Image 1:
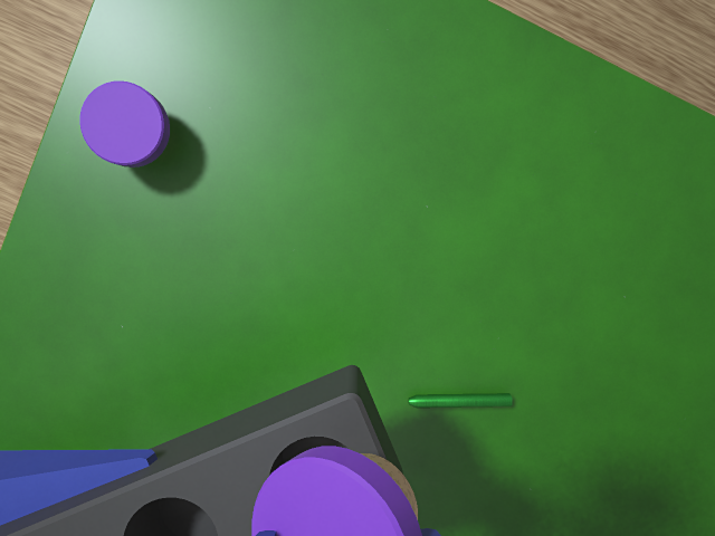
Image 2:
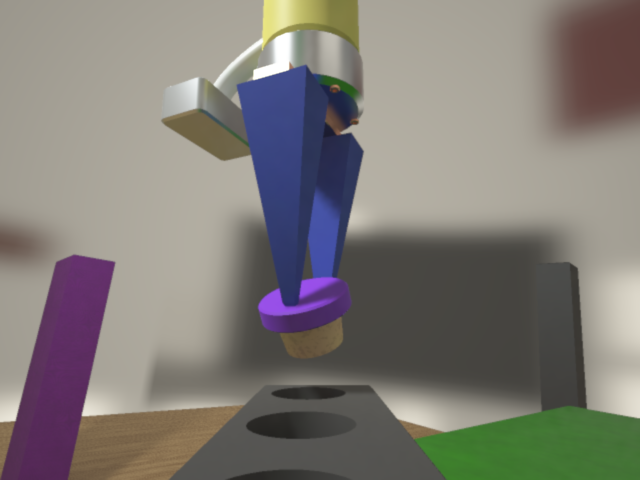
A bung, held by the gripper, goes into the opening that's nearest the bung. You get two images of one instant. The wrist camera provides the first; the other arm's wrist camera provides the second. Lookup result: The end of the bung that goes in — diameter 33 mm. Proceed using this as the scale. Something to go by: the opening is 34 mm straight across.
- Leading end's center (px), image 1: (371, 503)
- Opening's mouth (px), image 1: (316, 483)
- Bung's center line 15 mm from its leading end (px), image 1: (347, 529)
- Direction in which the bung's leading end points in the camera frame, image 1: [0.45, 0.03, 0.89]
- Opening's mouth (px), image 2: (308, 392)
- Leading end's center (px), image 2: (315, 342)
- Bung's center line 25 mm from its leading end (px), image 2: (304, 298)
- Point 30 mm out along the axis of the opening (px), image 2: (309, 325)
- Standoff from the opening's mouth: 21.3 mm
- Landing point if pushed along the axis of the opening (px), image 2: (314, 386)
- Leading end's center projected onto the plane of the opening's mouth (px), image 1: (369, 469)
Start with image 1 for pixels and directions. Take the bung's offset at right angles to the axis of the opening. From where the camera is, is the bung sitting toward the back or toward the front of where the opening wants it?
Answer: front
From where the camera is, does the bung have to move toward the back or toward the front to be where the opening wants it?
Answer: back
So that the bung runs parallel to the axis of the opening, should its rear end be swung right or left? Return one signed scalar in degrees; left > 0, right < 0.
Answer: -27
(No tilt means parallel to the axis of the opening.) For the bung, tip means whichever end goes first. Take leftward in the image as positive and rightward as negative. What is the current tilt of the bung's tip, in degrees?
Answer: -27°
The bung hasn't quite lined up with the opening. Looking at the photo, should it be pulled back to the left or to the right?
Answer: It should be pulled back to the left.
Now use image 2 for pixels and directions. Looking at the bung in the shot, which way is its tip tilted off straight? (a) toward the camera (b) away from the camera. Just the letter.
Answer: b
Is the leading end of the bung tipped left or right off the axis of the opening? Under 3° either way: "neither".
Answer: Right
